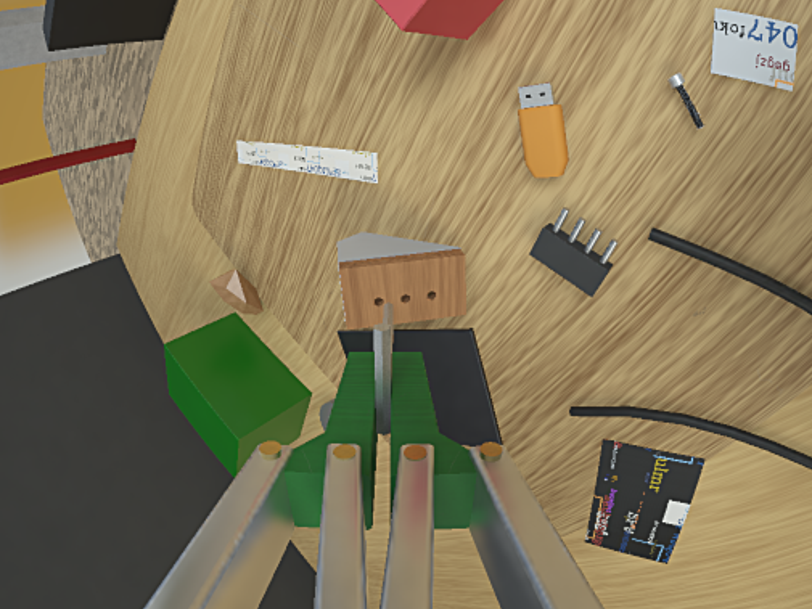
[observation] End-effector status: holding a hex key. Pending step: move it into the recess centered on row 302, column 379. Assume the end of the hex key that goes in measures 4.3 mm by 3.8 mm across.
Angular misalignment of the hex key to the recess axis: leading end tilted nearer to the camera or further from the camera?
further

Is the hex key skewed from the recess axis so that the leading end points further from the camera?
yes

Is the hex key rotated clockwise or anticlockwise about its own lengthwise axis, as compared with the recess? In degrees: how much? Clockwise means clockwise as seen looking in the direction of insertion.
Hard to tell from this view: probably between 24 degrees clockwise and 21 degrees anticlockwise. A closer look or another angle would help.

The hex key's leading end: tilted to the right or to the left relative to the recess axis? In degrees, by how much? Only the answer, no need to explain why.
7 degrees right

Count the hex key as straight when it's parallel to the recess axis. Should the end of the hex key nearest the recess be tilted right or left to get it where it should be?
left

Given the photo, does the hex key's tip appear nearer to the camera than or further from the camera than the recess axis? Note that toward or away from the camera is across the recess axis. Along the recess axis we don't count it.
nearer

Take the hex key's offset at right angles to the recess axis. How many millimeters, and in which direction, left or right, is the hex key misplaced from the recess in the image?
3.6 mm, right

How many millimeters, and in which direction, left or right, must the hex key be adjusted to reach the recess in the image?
3.6 mm, left
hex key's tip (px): (388, 306)
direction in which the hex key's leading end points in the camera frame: [0.01, -0.26, 0.97]
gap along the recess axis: 28.1 mm
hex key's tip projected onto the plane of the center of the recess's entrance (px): (381, 281)
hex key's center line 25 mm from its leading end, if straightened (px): (396, 335)
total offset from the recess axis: 10.6 mm
